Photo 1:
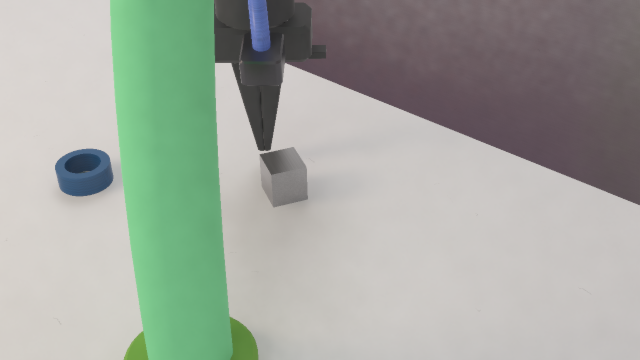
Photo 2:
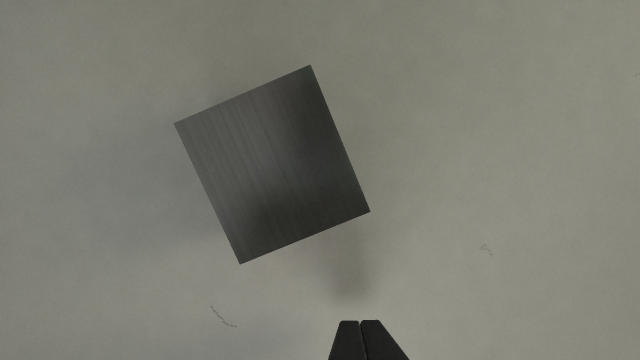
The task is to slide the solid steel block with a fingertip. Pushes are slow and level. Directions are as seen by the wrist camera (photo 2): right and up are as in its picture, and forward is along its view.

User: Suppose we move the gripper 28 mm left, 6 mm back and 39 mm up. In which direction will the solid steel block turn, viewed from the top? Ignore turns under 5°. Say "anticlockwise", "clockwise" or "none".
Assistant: clockwise

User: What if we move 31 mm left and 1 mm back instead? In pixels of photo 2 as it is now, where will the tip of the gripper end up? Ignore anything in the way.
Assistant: (248, 339)

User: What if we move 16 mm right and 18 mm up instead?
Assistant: (415, 273)
